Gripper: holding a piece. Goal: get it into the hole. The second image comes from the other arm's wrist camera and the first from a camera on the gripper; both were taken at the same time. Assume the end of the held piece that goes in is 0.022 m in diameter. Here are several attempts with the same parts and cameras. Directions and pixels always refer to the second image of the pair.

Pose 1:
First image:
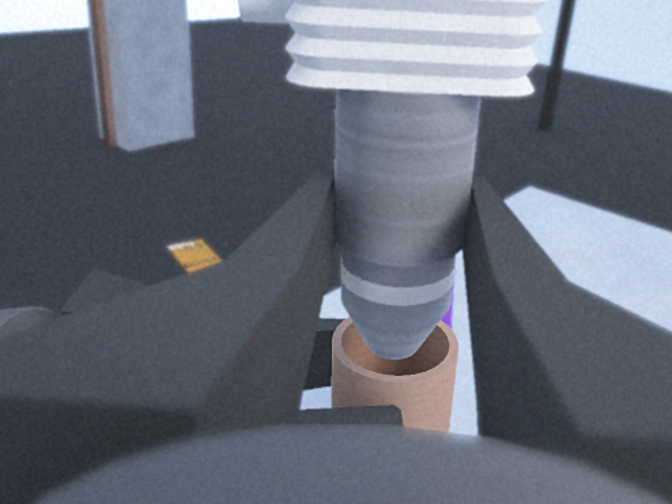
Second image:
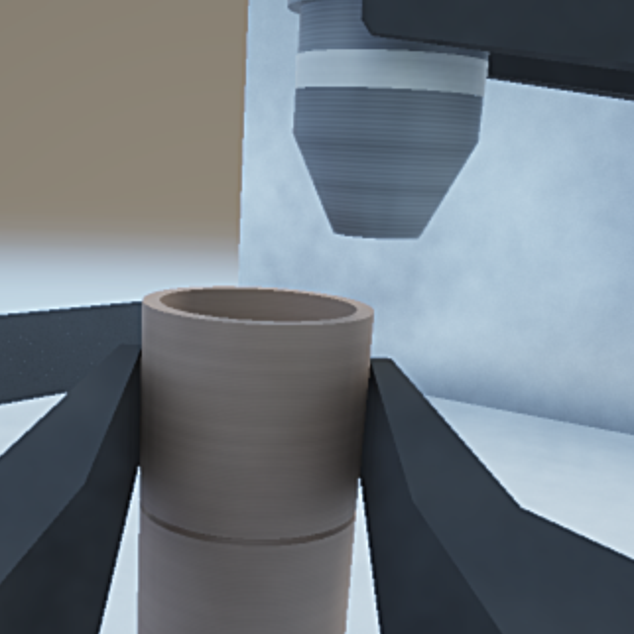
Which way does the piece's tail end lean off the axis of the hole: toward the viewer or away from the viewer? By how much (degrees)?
0°
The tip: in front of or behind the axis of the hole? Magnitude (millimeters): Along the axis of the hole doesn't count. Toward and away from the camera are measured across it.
In front, 0.5 mm
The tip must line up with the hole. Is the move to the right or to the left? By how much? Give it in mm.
Left, 14.0 mm

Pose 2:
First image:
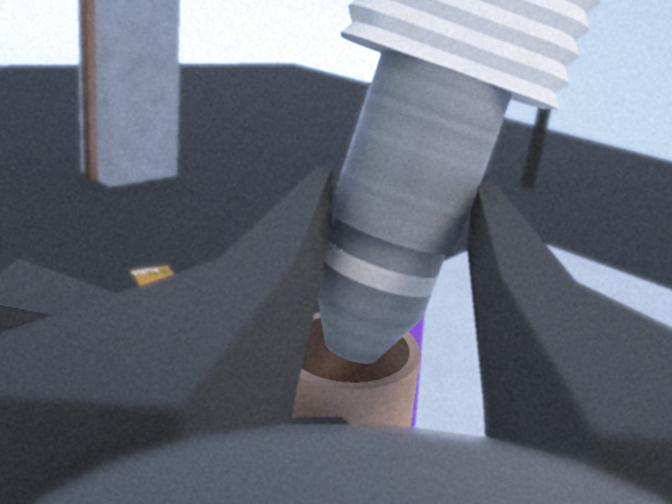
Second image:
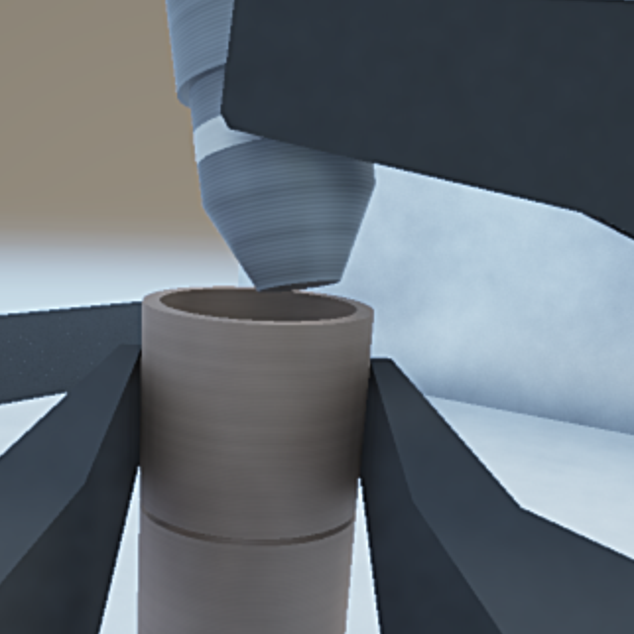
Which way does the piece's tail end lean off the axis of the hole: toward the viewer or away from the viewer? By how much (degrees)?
Away, 13°
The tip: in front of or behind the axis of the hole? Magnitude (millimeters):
Behind, 0.7 mm
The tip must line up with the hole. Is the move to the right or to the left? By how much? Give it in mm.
Left, 5.0 mm

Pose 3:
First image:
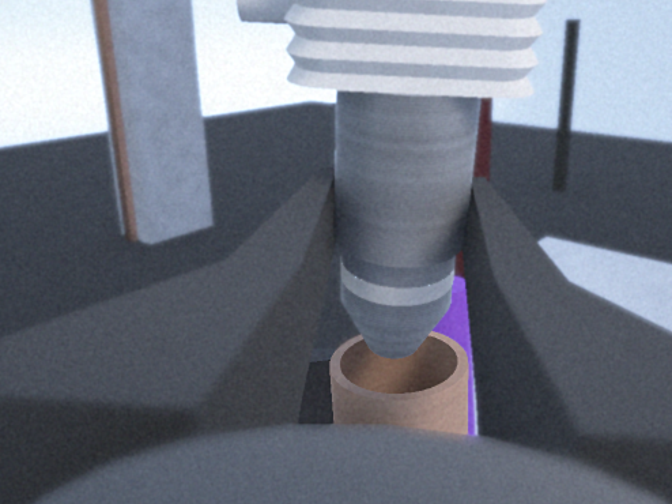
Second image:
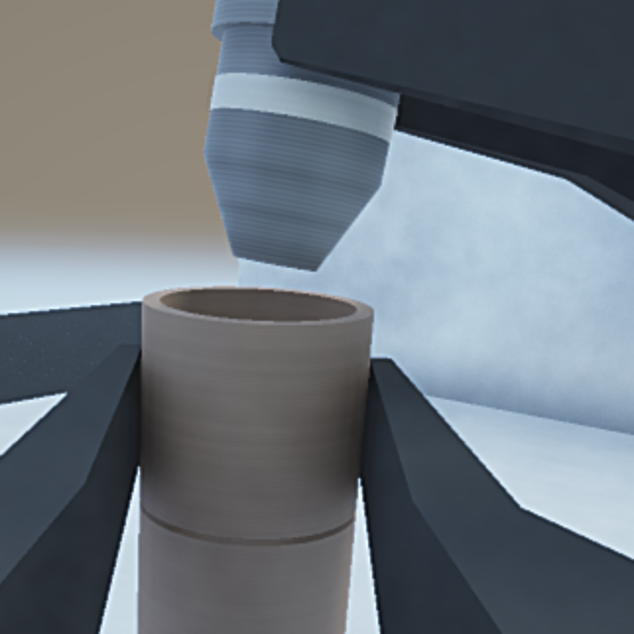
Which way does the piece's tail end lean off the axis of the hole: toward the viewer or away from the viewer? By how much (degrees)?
Away, 5°
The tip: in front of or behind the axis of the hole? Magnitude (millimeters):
In front, 1.1 mm
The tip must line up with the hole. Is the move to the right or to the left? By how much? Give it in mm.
Left, 1.8 mm
